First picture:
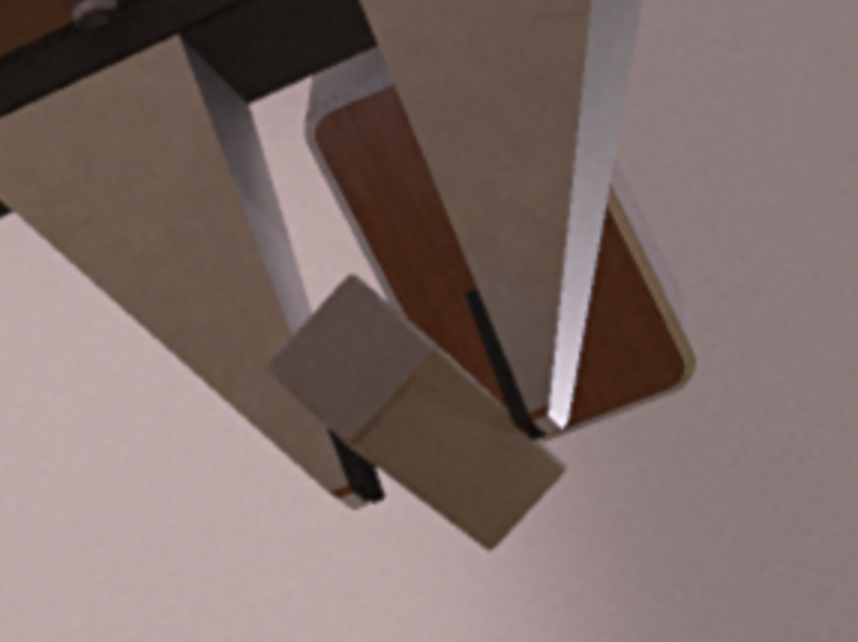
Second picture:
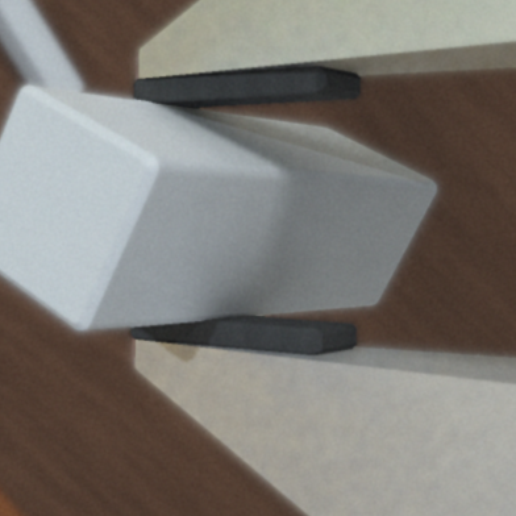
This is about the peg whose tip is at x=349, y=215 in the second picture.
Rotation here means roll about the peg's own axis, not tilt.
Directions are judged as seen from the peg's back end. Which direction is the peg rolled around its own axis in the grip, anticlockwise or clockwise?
clockwise
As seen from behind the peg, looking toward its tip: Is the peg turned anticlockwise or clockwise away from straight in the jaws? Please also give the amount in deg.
clockwise, 27°
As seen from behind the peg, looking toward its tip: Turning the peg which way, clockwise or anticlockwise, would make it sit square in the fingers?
anticlockwise
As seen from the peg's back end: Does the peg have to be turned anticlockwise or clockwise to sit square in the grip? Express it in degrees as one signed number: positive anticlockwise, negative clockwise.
27
